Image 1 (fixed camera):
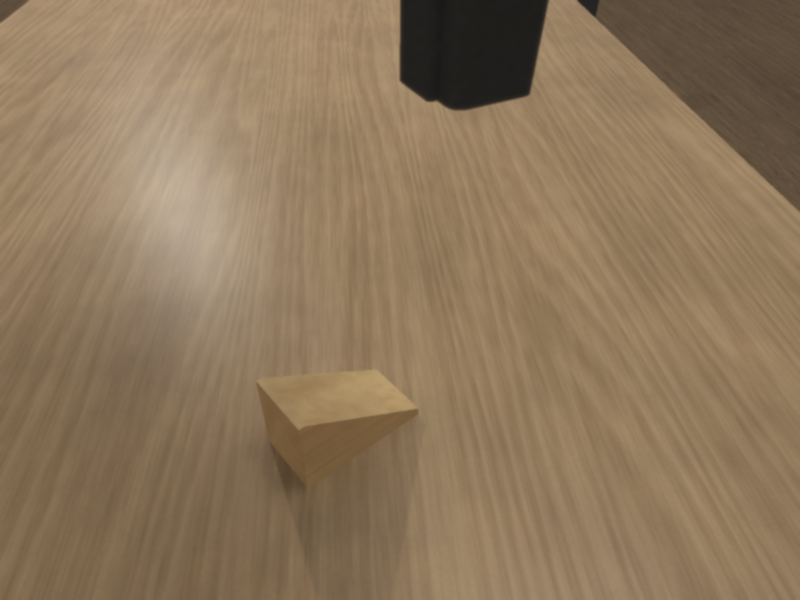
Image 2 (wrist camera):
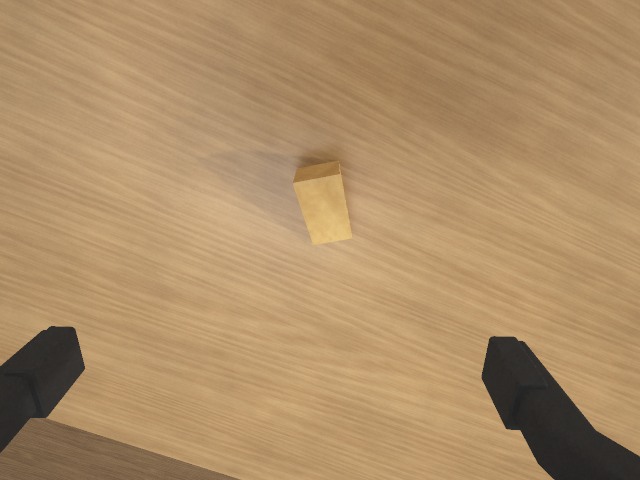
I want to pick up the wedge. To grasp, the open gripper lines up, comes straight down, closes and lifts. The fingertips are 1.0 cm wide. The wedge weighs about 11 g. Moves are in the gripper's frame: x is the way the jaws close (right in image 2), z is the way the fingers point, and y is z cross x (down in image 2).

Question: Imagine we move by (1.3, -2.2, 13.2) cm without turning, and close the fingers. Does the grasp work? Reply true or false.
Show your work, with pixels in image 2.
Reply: Open fingertips: (233, 155) and (428, 158)
Their height above the table: 1.0 cm
Way in: clear.
The fingers overlap it by 1.9 cm from their tips.
They meet a corner or a slope.
That's too steep for friction to hold.
Answer: false
